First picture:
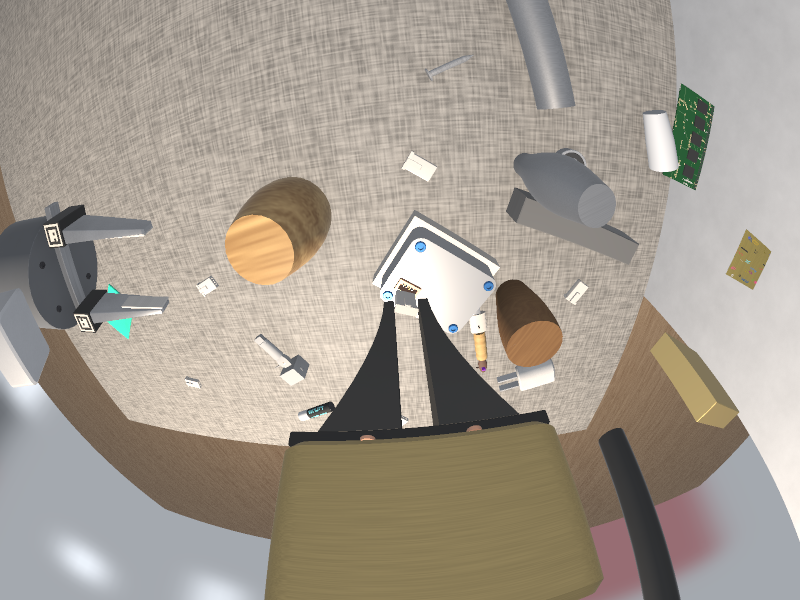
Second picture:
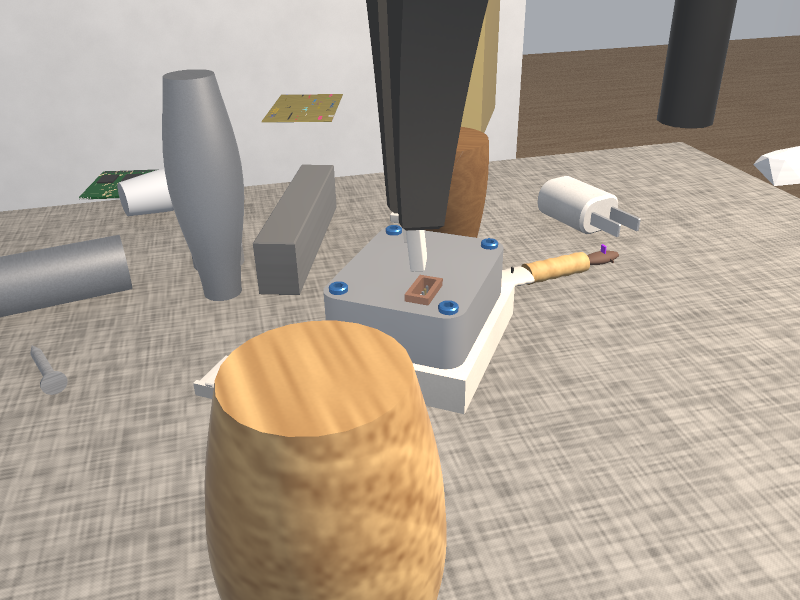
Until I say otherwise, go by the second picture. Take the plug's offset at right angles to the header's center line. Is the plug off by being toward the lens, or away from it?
Toward the lens, 2.0 mm.
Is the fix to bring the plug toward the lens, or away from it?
Away from the lens, 2.0 mm.
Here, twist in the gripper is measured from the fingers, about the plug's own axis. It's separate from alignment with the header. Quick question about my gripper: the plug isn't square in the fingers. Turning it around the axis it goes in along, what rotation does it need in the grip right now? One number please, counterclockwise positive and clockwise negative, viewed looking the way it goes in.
19.0°
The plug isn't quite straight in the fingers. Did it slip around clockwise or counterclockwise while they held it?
It slipped around clockwise, 19.0 degrees.
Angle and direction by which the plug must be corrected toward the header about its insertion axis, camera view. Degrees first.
15.0° clockwise
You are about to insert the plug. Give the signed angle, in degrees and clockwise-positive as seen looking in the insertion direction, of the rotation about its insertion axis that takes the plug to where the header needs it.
+15.0°
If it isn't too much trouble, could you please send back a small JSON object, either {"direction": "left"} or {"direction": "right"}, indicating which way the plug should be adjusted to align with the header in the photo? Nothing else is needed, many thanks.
{"direction": "right"}
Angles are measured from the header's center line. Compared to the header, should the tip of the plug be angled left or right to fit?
Left.
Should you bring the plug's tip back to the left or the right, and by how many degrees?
The left, 5.6°
